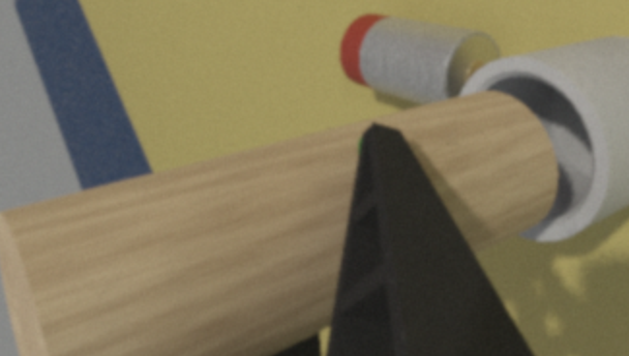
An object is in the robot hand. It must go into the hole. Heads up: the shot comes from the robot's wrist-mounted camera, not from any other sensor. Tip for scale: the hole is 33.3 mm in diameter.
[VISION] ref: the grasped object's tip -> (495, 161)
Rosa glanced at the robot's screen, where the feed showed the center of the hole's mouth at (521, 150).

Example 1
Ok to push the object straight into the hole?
Yes. It's lined up and straight, so guide it straight in.
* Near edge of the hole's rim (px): (581, 128)
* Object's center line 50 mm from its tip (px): (300, 232)
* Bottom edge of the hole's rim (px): (550, 221)
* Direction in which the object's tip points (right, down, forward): [0.78, -0.17, 0.61]
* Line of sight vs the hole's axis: 40°
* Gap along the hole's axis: 9 mm
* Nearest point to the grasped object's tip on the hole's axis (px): (494, 159)
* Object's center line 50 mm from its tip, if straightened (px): (300, 232)
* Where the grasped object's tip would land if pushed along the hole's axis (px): (522, 151)
